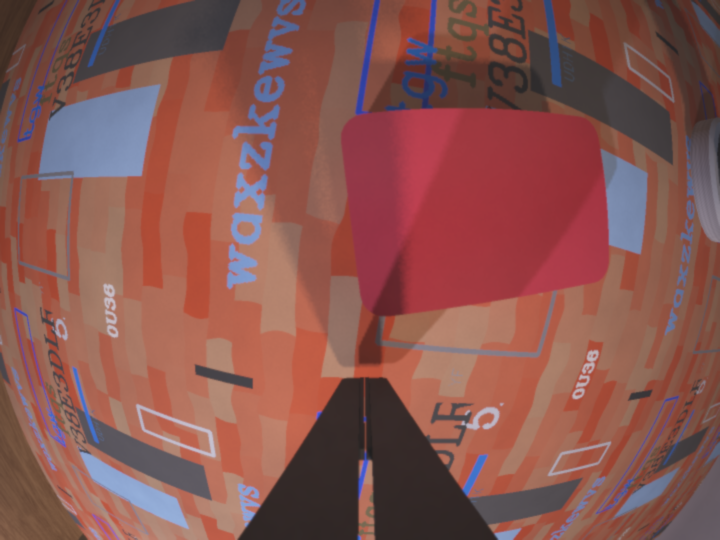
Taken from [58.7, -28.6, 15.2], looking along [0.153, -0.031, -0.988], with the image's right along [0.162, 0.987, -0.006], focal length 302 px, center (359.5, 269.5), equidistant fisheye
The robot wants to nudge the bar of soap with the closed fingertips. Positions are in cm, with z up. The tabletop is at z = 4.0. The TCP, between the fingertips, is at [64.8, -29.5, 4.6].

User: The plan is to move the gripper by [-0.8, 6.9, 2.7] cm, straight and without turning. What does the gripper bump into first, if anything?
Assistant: Nothing

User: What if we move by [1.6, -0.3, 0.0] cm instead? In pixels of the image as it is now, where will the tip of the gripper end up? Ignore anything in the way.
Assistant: [363, 413]
